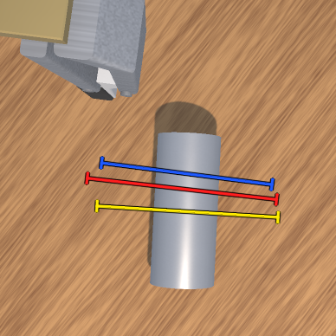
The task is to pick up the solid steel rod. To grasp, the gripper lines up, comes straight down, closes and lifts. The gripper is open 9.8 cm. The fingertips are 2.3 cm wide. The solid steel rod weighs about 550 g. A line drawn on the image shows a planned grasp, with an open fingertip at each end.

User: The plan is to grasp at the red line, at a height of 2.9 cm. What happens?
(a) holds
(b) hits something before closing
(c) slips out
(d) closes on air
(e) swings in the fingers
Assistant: c
